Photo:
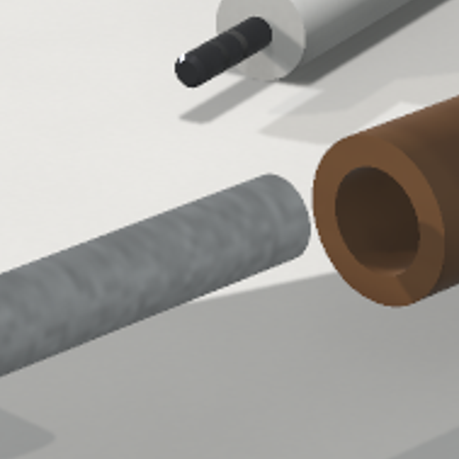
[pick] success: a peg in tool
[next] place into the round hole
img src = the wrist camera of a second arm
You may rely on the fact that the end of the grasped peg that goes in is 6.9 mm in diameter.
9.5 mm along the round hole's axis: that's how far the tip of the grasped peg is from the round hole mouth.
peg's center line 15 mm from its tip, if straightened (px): (130, 274)
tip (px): (278, 217)
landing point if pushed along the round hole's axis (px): (366, 183)
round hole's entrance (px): (376, 221)

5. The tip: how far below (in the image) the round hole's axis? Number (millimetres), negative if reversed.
-3
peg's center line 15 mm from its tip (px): (130, 274)
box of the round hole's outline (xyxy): [335, 166, 419, 275]
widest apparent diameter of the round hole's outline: 114 px
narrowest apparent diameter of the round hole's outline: 78 px
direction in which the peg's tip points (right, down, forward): [0.81, -0.29, 0.51]
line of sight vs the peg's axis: 49.8°
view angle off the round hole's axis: 47.9°
